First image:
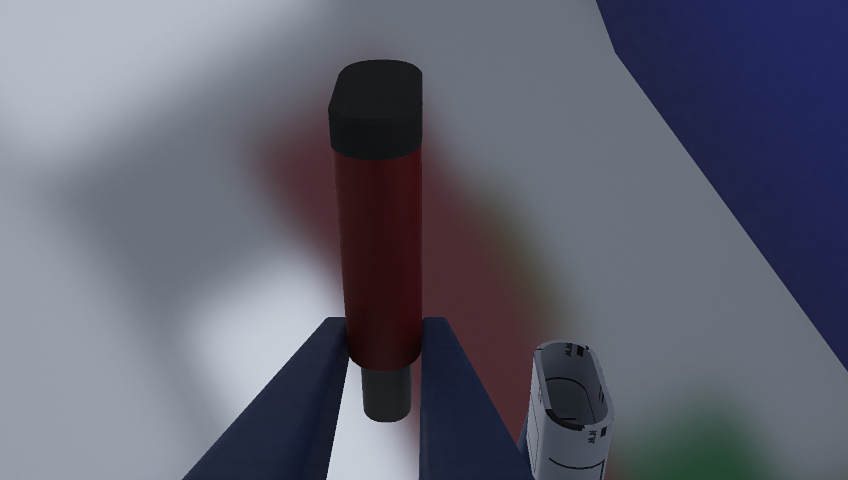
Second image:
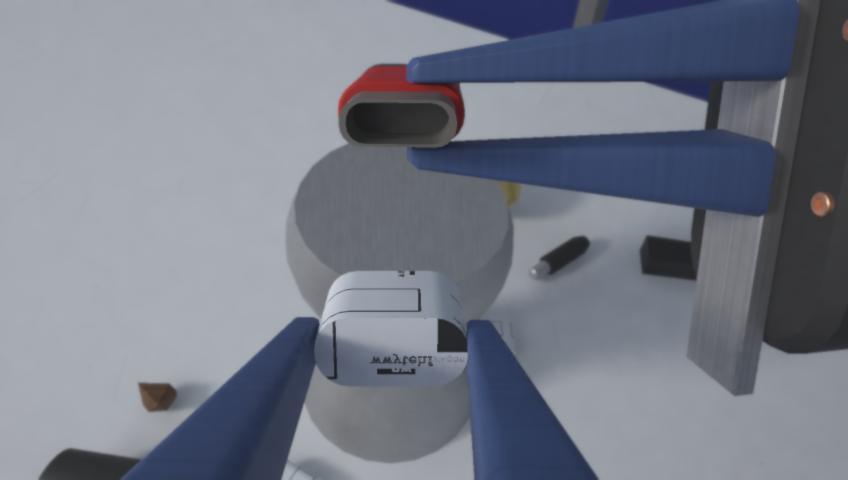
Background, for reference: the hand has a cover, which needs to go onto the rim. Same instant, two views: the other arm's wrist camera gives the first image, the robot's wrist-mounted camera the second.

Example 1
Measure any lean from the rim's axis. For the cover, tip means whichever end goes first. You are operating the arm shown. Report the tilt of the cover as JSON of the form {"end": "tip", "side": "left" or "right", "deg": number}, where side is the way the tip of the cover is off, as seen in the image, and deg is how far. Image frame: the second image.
{"end": "tip", "side": "left", "deg": 2.1}
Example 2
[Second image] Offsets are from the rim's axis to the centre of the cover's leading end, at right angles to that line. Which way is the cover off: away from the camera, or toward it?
away
